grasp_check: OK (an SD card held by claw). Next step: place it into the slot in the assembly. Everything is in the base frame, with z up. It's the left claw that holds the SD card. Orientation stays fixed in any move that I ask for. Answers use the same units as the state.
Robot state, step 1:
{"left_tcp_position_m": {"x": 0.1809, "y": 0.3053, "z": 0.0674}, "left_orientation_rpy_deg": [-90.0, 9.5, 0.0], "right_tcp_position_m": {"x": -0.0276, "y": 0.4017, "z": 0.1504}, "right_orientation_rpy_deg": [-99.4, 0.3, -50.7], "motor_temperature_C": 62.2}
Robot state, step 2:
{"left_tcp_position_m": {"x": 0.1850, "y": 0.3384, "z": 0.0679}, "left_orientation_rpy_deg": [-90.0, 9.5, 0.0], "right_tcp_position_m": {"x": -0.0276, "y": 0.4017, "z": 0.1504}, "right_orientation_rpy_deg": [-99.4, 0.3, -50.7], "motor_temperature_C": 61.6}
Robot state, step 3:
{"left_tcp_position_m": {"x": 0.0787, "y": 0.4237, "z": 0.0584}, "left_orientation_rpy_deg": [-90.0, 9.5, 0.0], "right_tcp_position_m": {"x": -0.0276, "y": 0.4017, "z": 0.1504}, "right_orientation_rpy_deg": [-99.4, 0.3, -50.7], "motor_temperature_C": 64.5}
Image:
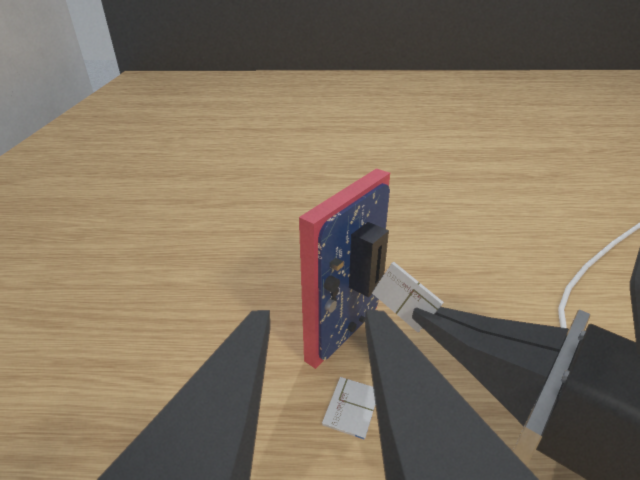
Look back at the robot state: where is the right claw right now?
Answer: {"x": -0.0276, "y": 0.4017, "z": 0.1504}
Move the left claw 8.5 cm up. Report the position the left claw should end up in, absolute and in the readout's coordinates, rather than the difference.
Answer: {"x": 0.0787, "y": 0.4237, "z": 0.1434}
